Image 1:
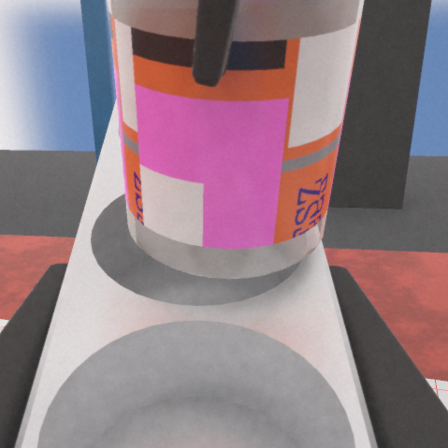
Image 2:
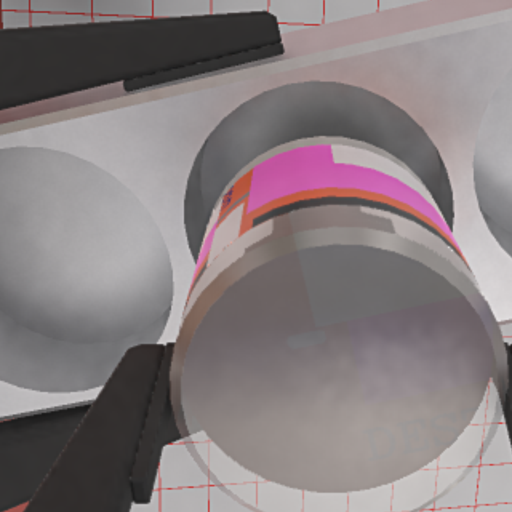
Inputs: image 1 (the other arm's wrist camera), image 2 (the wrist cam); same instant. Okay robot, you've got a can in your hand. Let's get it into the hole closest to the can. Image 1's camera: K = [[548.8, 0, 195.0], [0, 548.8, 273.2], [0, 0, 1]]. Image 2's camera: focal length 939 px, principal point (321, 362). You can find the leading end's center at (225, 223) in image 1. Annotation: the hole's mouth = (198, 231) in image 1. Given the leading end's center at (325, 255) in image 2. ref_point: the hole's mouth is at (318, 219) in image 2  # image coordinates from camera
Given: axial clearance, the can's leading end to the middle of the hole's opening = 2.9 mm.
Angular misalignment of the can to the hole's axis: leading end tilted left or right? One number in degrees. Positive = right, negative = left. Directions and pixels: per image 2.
-3

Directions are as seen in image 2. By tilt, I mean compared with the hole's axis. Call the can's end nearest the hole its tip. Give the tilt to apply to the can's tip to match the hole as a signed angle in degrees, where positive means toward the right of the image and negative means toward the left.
+3°

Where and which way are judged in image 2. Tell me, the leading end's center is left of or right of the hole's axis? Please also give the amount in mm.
Right, 1.8 mm

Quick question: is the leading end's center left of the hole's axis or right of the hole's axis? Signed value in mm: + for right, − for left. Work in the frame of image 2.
1.8
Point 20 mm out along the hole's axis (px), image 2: (317, 249)
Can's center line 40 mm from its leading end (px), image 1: (231, 76)
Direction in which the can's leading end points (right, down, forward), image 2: [-0.03, -0.42, 0.91]
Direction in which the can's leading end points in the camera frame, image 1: [0.00, 0.79, 0.62]

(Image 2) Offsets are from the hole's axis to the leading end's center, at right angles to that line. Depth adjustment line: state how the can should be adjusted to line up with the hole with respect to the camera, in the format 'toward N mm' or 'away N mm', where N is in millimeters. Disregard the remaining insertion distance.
toward 7.1 mm
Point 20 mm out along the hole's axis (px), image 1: (199, 168)
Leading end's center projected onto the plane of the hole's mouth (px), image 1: (224, 231)

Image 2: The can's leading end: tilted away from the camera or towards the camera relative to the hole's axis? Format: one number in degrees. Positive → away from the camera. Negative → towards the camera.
1

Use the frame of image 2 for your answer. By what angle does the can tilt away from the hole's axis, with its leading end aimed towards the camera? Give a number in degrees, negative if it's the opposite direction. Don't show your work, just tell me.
-1
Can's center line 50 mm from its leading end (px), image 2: (335, 347)
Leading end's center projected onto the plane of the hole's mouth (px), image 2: (325, 250)
